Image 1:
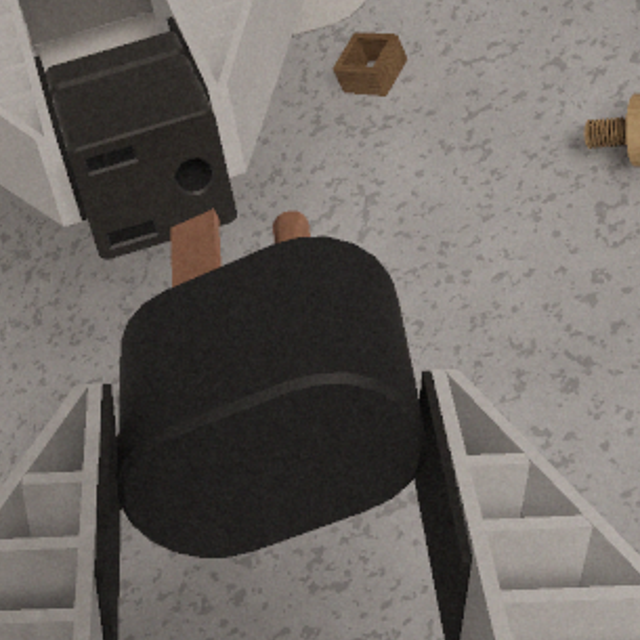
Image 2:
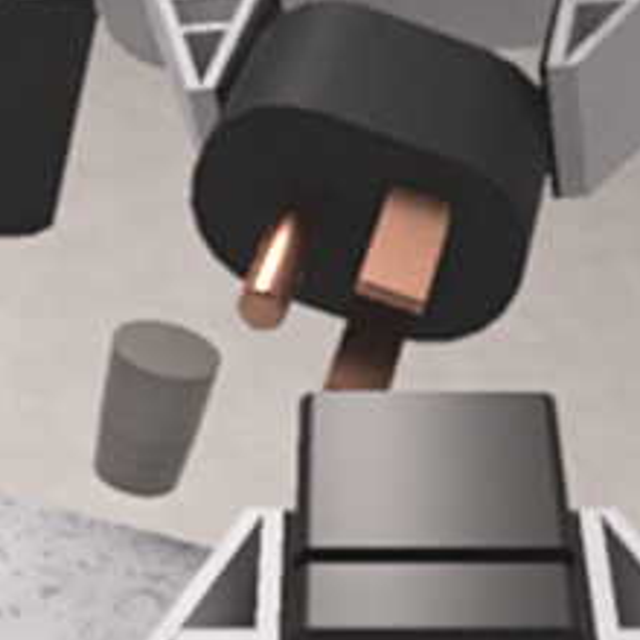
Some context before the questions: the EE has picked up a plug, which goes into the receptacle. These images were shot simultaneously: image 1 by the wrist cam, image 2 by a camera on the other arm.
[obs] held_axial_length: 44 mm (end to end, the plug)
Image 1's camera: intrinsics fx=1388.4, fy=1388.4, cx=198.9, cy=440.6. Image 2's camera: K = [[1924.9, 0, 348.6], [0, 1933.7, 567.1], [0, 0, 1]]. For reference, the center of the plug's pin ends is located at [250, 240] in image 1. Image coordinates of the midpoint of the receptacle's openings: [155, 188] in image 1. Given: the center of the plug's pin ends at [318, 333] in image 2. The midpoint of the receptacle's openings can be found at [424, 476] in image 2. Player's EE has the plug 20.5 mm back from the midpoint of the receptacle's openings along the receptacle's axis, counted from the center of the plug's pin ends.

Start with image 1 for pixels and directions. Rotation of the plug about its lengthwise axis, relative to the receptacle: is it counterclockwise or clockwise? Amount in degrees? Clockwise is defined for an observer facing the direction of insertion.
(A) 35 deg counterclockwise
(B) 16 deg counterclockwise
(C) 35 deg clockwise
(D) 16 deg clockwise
B

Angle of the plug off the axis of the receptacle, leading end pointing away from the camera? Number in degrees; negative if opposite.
-1

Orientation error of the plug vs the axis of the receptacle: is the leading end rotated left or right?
right

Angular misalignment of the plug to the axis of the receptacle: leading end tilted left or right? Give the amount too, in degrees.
right, 11 deg

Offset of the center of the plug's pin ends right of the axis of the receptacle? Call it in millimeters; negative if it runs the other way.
9.4

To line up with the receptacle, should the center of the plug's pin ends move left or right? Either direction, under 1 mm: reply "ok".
left
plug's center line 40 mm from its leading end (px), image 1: [268, 448]
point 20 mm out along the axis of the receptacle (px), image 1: [182, 260]
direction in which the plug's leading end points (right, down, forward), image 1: [-0.02, -0.69, 0.72]
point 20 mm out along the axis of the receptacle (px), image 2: [418, 338]
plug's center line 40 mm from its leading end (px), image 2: [393, 131]
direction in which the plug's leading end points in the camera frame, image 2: [-0.19, 0.64, -0.74]
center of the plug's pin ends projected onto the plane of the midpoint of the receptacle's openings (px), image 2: [316, 474]
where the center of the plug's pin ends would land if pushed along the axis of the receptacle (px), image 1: [217, 168]

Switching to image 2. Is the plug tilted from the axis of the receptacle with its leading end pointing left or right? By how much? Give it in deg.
left, 11 deg

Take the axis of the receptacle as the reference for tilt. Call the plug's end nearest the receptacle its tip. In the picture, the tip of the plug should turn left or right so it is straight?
right
